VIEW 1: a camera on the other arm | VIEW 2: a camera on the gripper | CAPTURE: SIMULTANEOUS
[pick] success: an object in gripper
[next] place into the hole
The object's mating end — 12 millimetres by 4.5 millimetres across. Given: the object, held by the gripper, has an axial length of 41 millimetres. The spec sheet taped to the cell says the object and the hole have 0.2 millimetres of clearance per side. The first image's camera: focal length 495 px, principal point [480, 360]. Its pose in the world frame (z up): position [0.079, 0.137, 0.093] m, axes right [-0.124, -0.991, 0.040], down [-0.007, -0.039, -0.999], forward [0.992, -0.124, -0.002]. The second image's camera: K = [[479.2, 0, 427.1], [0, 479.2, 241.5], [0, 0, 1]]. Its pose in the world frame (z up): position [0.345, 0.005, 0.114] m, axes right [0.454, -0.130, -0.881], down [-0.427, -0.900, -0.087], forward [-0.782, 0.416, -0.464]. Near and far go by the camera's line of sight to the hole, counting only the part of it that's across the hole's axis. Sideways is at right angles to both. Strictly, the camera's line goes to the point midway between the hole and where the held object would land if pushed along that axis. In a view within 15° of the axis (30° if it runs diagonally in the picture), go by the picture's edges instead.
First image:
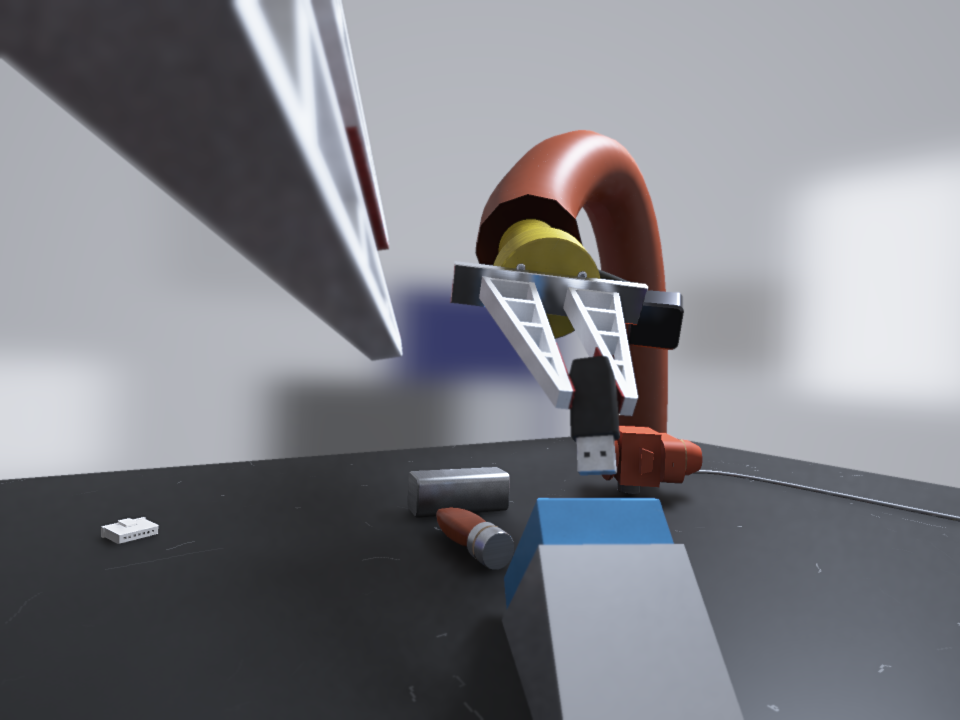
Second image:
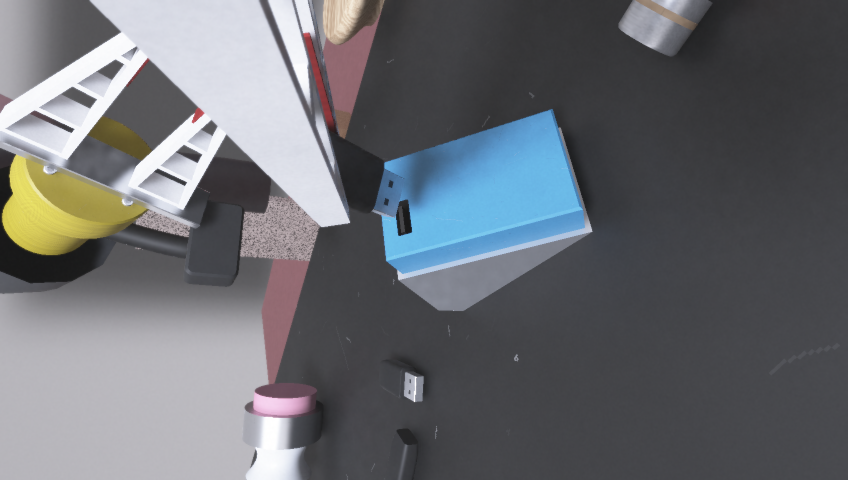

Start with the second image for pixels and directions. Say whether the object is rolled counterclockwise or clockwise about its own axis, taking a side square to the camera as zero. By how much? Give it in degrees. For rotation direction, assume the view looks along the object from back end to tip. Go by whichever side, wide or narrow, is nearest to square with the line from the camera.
13.3° counterclockwise
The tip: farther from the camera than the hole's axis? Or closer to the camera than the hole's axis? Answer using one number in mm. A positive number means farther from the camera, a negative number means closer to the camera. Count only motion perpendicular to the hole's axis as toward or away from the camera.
-2
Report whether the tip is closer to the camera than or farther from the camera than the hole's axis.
closer
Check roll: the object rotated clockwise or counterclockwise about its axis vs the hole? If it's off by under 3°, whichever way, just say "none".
clockwise
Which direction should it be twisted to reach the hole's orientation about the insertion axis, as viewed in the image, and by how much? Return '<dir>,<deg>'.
counterclockwise,27.9
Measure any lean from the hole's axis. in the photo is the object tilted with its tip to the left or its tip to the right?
right
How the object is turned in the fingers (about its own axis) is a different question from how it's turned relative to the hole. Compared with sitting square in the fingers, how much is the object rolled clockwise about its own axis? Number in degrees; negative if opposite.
+28.1
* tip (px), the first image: [597, 473]
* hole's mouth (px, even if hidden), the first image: [607, 509]
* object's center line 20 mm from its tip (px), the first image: [594, 416]
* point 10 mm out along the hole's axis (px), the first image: [600, 479]
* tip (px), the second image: [394, 197]
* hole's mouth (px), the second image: [403, 217]
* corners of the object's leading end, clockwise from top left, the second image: [394, 178], [405, 179], [395, 218], [384, 216]
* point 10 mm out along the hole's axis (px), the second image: [391, 204]
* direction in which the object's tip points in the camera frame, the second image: [0.56, 0.20, 0.81]
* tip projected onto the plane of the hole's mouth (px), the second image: [411, 217]
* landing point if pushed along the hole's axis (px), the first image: [607, 513]
